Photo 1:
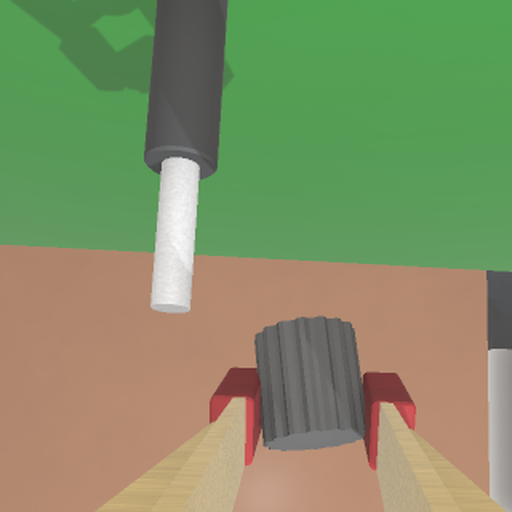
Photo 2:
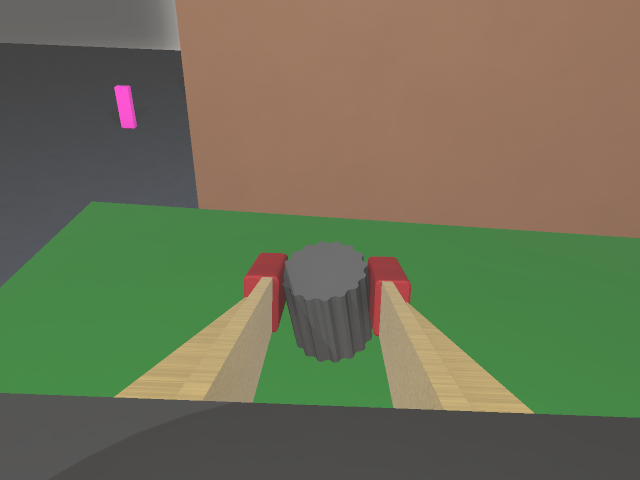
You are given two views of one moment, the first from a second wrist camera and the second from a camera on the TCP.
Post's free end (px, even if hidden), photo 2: [436, 369]
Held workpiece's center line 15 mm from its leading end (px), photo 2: [327, 292]
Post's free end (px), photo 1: [170, 308]
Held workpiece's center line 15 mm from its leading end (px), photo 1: [311, 401]
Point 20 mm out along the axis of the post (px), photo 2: [448, 309]

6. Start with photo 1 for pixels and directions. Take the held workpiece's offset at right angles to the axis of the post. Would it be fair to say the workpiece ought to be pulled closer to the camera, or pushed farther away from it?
pulled

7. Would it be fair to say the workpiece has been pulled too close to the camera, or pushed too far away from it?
pushed
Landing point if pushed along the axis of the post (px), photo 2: [333, 336]

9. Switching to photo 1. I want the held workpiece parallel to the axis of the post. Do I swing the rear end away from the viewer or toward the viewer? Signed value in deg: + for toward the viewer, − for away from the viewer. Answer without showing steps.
-9

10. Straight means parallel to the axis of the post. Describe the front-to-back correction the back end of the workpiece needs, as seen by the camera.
Leaning away from the camera

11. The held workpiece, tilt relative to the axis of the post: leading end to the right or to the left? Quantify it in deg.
7° left

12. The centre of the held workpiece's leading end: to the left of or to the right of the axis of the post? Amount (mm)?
28 mm right

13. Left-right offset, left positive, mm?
-28 mm
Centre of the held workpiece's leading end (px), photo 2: [333, 330]
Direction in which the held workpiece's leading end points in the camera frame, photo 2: [0.13, 0.77, 0.63]
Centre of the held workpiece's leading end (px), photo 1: [304, 335]
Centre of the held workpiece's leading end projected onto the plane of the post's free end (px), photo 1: [304, 324]
